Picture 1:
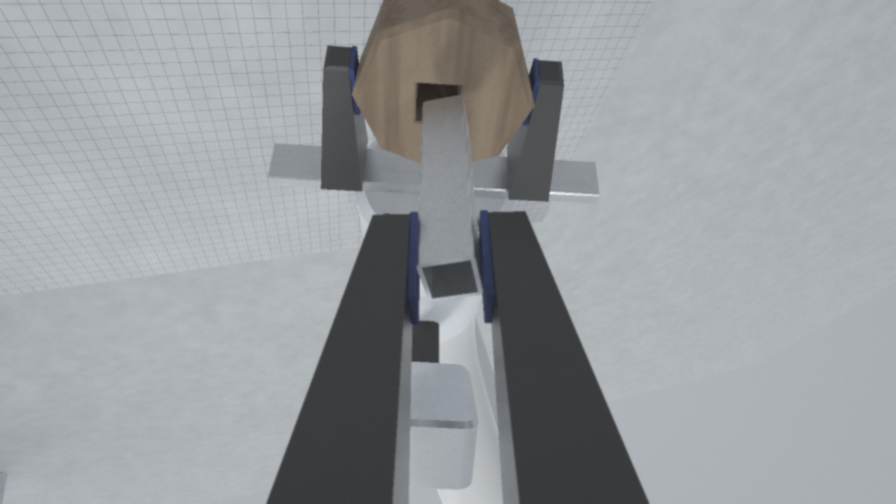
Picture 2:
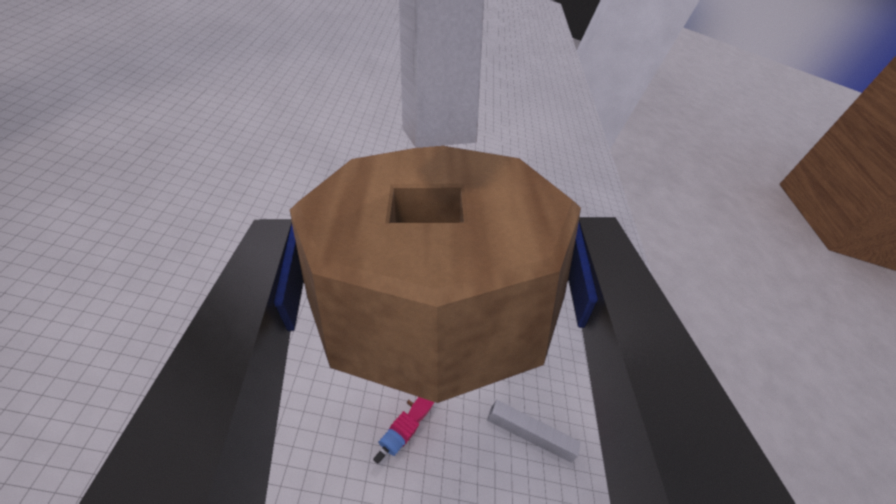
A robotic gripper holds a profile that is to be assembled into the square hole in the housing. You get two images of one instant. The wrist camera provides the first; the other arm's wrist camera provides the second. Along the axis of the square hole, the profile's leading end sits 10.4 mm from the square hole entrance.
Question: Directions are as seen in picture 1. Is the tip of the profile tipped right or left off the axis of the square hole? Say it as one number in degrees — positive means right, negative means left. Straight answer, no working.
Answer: -1
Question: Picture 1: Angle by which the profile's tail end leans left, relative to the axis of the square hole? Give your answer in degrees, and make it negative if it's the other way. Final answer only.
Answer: -1
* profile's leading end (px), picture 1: (446, 116)
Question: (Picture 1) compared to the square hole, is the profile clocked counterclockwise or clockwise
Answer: counterclockwise
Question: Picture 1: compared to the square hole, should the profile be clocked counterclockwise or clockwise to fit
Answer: clockwise
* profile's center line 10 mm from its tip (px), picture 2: (439, 70)
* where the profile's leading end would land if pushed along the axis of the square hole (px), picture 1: (446, 93)
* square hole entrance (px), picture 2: (426, 202)
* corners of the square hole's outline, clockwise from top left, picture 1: (416, 83), (462, 86), (458, 124), (415, 122)
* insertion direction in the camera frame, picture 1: [0.00, -0.75, 0.66]
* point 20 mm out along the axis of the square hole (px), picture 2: (424, 81)
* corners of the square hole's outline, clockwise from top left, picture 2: (393, 185), (460, 185), (464, 220), (388, 221)
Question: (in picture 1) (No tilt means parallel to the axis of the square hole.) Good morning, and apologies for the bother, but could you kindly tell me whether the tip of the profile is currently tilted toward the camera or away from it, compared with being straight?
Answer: Away
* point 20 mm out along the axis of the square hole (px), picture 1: (436, 151)
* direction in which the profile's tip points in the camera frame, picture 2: [-0.02, 0.86, 0.51]
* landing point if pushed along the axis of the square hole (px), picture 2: (438, 191)
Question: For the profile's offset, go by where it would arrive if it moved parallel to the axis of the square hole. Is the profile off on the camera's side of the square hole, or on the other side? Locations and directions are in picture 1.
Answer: the camera's side
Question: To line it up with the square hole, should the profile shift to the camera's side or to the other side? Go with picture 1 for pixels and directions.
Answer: the other side
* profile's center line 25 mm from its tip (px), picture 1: (447, 176)
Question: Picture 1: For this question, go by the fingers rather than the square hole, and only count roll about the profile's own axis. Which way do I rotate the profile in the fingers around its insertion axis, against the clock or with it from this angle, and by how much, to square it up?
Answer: With the clock, 10°
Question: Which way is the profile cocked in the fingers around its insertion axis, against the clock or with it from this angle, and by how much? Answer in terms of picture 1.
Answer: Against the clock, 10°
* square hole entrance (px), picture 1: (438, 104)
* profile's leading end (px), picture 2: (438, 134)
